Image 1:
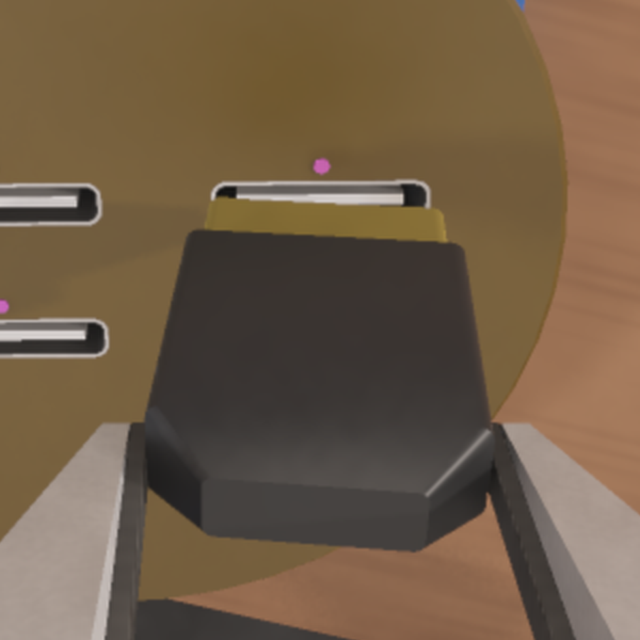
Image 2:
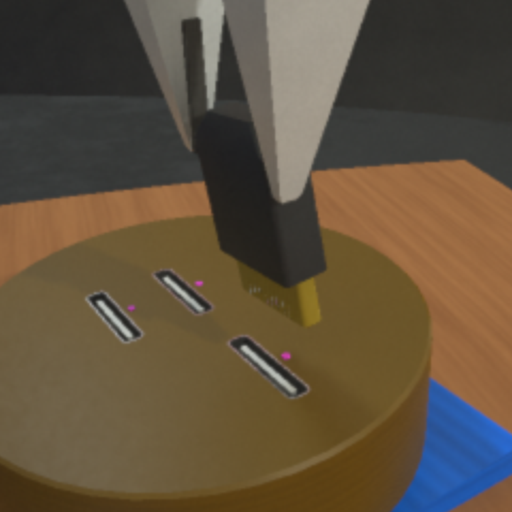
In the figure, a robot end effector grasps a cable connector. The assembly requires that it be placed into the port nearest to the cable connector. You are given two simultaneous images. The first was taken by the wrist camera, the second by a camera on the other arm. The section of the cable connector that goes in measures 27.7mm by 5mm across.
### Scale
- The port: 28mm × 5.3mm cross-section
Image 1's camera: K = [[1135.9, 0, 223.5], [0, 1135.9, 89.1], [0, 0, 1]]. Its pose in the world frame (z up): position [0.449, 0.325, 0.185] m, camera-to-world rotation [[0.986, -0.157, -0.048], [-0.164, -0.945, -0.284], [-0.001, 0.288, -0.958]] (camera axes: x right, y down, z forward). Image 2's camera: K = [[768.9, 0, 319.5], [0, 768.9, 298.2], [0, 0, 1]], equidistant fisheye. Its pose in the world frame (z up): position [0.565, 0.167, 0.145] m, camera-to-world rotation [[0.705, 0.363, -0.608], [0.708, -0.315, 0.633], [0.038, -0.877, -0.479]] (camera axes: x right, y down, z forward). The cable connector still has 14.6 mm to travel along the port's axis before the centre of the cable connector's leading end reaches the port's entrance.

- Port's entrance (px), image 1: (320, 202)
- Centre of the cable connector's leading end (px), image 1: (324, 219)
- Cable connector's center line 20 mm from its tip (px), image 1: (320, 324)
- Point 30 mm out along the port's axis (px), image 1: (342, 329)
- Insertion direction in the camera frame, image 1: [0.00, -0.36, 0.93]
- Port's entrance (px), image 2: (266, 365)
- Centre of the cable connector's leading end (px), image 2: (280, 303)
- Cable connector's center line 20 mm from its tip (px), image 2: (263, 224)
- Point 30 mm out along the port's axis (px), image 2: (257, 251)
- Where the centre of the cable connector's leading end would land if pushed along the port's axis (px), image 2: (283, 355)
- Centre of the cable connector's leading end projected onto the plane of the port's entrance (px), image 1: (315, 166)

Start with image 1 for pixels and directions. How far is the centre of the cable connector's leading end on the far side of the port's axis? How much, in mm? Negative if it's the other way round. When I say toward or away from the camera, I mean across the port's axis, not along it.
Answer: -5

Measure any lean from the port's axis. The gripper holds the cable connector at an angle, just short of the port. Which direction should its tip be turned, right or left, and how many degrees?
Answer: Left, 7 degrees

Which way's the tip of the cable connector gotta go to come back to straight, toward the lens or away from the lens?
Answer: Away

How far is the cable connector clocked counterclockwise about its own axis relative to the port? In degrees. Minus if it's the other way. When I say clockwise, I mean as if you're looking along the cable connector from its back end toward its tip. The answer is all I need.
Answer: -1
